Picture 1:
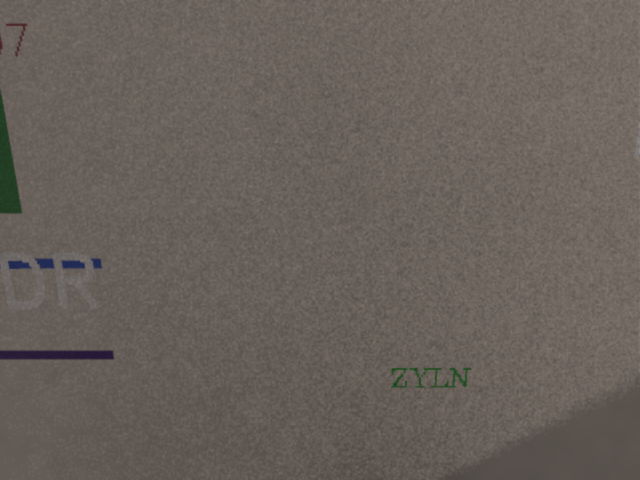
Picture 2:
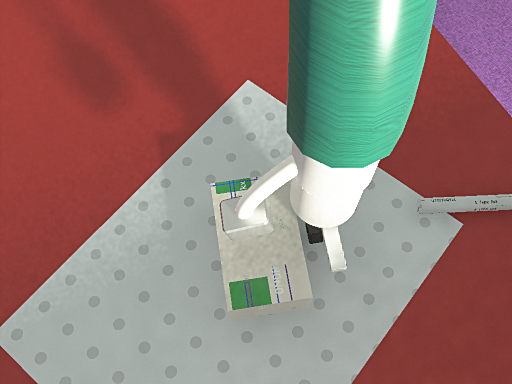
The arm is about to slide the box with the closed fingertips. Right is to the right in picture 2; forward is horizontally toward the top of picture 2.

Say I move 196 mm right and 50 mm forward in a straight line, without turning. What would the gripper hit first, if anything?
The marker
